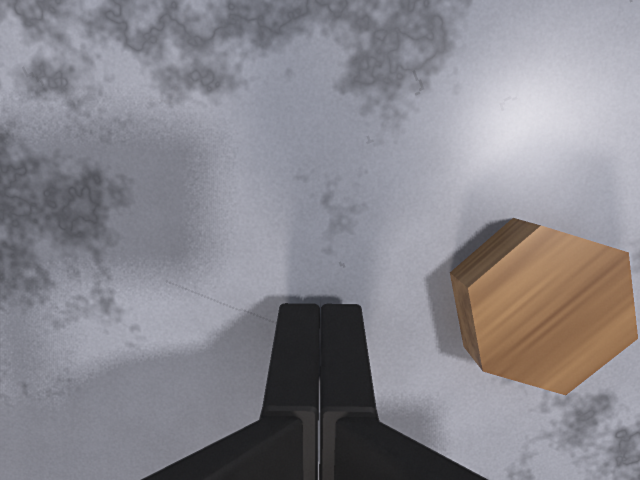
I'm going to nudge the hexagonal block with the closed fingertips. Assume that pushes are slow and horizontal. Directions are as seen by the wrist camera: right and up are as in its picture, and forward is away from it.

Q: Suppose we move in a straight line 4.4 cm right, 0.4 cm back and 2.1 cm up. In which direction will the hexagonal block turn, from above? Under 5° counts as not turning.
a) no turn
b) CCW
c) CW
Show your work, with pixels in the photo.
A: The push goes from (319, 352) to (527, 260).
In the photo, it goes mostly right.
The center of mass is at (538, 303).
The push's line passes above the center of mass.
Pushing right, above the center of mass, turns it clockwise.
Answer: c
